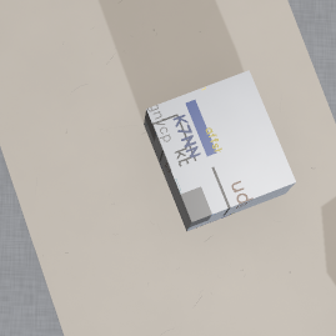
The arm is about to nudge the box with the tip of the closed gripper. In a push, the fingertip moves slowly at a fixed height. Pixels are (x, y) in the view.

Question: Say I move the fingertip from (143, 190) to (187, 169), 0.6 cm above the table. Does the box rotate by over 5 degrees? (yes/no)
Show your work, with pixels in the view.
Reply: In the view, it goes mostly right.
The center of mass is at (217, 152). Projected to the push's height, it's at (214, 157).
The push's line passes through the center of mass.
Pushing right, through the center of mass, slides it with almost no turn.
Answer: no
